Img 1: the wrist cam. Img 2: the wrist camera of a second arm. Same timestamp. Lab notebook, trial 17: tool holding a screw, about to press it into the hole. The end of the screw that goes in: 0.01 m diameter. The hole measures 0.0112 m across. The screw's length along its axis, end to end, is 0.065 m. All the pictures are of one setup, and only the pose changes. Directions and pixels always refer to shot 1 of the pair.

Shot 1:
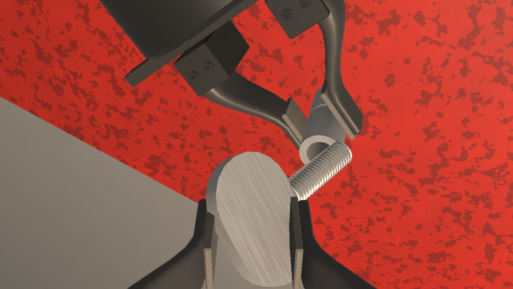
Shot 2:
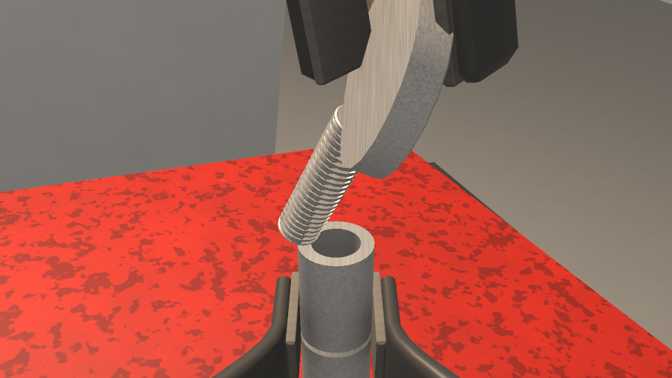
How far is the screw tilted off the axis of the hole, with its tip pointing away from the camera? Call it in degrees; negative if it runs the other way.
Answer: -2.9
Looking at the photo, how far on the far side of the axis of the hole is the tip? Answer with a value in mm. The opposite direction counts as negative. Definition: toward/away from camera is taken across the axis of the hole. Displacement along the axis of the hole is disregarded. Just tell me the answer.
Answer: -3.8

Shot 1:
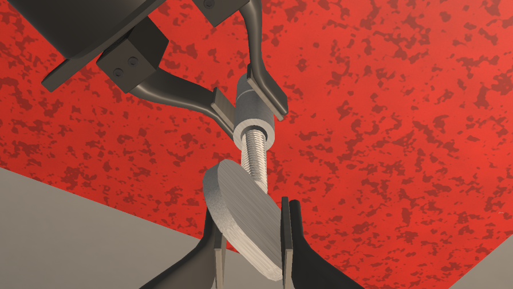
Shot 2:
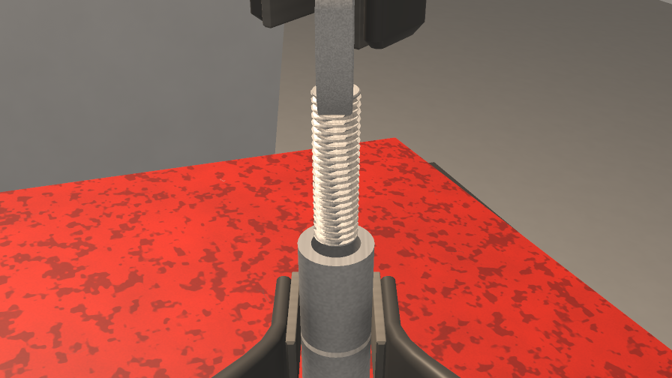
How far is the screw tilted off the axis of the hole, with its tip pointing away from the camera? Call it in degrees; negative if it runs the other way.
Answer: 0.0
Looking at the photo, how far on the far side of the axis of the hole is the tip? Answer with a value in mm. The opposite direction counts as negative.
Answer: 0.0

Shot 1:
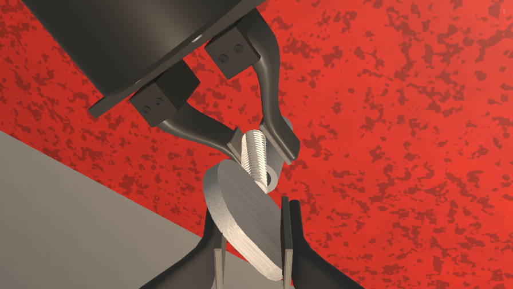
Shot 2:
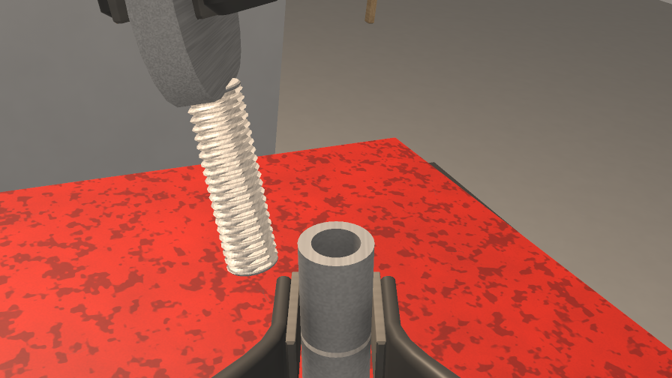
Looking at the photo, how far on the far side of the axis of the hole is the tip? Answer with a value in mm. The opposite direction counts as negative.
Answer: -24.9

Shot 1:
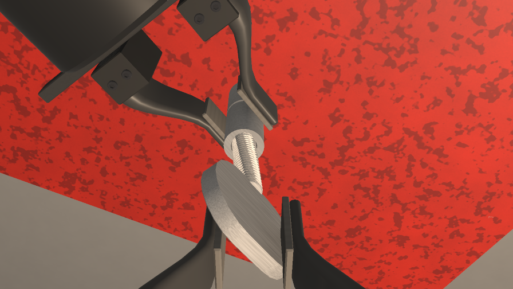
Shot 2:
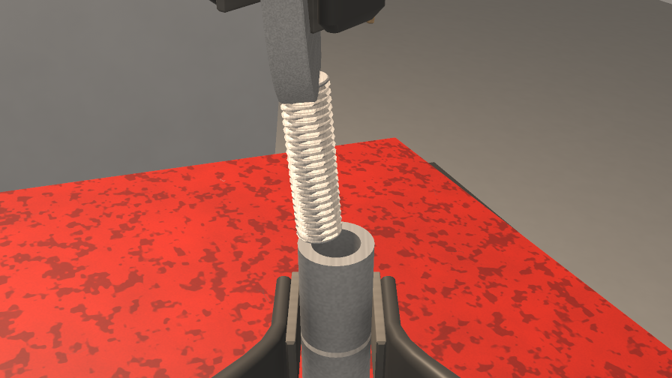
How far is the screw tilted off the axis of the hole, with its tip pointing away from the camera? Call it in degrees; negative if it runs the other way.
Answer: 2.0
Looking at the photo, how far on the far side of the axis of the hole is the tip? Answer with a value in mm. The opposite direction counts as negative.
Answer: -5.5

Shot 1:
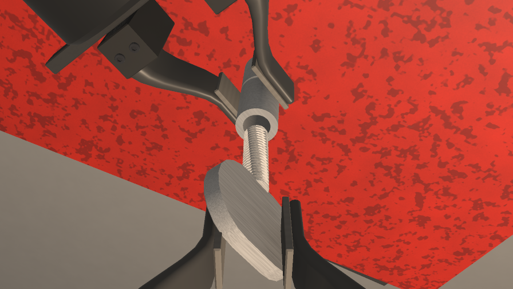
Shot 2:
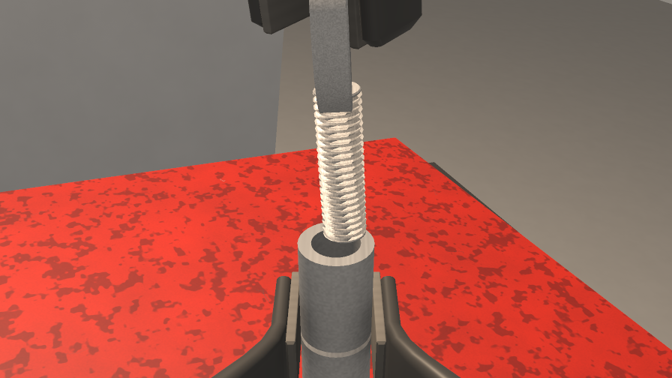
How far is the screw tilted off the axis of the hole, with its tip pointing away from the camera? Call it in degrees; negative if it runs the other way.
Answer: 1.5
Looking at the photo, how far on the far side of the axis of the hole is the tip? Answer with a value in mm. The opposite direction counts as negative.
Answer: 3.2
